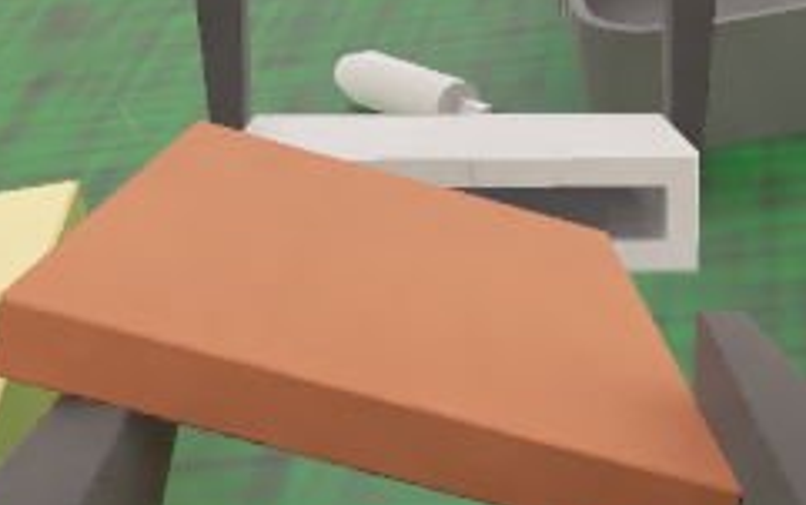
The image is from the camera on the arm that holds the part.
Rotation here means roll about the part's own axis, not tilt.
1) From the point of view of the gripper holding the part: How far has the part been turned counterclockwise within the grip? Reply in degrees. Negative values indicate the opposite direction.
-16.1

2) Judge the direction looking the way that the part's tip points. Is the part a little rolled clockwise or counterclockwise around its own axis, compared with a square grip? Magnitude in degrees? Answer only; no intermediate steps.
16.1° clockwise
